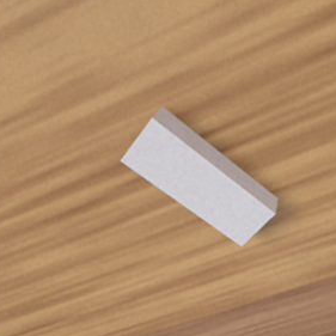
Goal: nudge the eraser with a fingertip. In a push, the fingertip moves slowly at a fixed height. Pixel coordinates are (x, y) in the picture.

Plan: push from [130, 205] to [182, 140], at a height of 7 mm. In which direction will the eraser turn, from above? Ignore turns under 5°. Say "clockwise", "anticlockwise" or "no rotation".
clockwise
